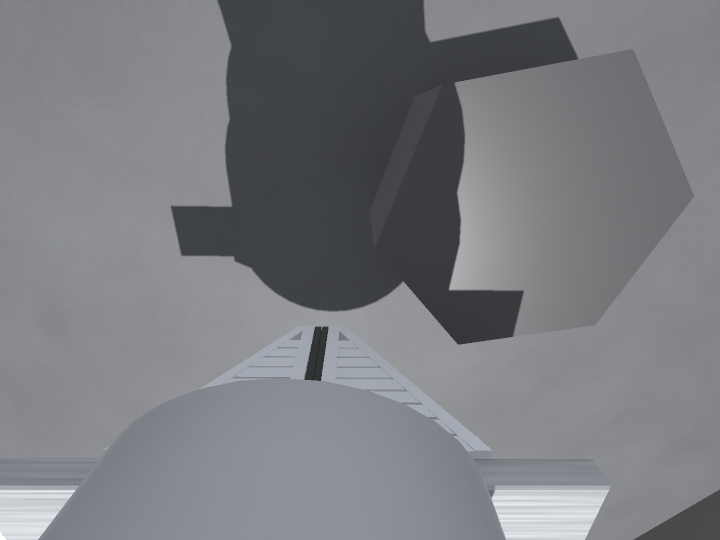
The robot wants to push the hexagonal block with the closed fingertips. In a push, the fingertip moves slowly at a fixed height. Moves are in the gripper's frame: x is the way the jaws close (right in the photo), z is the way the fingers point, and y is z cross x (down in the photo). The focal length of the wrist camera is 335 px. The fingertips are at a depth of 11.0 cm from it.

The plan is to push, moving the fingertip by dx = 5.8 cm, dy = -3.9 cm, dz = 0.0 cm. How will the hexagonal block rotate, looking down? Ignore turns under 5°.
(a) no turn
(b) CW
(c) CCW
c
